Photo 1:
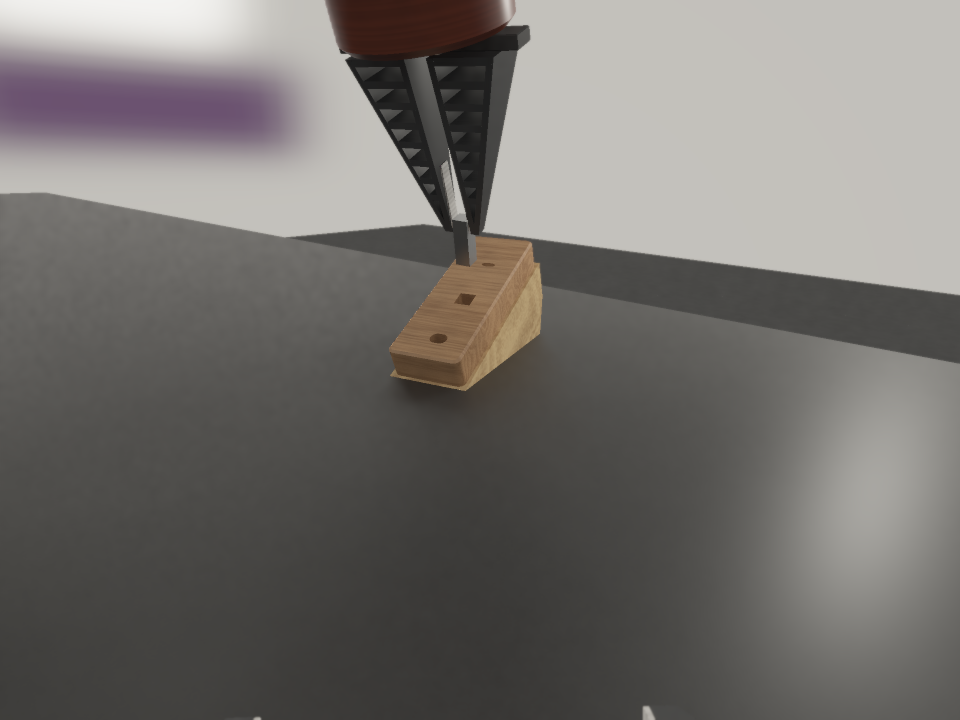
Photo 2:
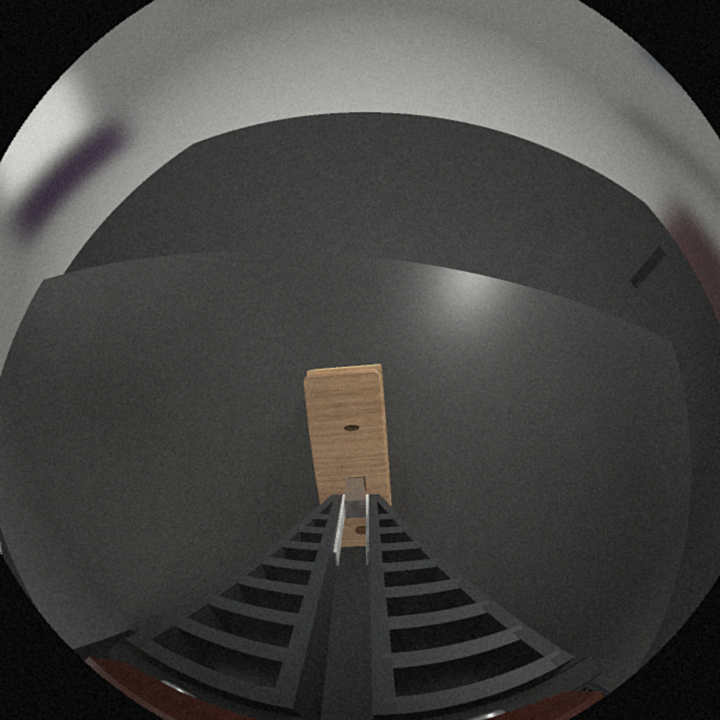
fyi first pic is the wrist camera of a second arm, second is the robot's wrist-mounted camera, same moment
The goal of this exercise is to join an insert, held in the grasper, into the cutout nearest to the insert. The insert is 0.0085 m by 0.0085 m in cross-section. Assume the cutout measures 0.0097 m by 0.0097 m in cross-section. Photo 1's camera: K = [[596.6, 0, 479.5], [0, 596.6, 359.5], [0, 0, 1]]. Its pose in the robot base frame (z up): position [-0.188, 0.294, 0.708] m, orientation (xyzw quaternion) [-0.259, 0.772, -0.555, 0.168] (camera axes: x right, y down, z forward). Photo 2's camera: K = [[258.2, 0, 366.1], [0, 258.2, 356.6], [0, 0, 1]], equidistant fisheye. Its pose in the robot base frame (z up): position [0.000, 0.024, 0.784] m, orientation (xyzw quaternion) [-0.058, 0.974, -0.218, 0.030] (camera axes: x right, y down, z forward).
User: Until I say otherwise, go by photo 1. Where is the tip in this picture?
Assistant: (466, 262)
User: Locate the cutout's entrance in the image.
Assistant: (465, 299)
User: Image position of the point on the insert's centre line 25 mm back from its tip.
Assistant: (463, 219)
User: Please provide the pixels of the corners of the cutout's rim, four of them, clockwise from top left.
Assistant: (460, 293), (476, 295), (469, 305), (453, 303)
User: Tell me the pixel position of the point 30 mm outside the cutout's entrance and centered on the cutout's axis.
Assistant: (455, 253)
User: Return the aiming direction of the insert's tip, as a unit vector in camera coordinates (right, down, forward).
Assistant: [0.06, 0.79, 0.62]
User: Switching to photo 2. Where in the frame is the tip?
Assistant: (355, 485)
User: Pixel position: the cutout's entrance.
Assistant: (357, 484)
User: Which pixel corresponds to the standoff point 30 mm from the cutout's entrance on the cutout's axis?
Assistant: (355, 512)
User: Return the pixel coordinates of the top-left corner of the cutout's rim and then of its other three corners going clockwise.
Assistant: (348, 477), (365, 476), (366, 490), (349, 491)
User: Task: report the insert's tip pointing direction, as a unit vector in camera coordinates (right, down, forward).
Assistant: [-0.05, 0.11, 0.99]
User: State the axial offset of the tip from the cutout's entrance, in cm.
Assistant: 1.88 cm
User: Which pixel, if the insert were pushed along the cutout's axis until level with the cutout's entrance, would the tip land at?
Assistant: (356, 470)
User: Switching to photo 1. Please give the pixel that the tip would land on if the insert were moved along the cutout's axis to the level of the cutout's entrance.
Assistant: (471, 289)
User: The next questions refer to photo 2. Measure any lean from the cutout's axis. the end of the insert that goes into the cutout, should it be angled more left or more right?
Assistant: right
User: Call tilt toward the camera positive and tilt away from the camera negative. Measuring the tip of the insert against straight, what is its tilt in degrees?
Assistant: -6°
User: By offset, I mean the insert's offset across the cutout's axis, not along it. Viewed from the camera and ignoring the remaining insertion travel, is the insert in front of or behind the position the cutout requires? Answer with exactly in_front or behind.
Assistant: in_front
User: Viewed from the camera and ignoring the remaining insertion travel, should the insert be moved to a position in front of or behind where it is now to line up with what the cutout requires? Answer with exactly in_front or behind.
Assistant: behind
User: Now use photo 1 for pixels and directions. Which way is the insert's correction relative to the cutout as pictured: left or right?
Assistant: Left
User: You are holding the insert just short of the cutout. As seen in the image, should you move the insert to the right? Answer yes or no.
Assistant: No
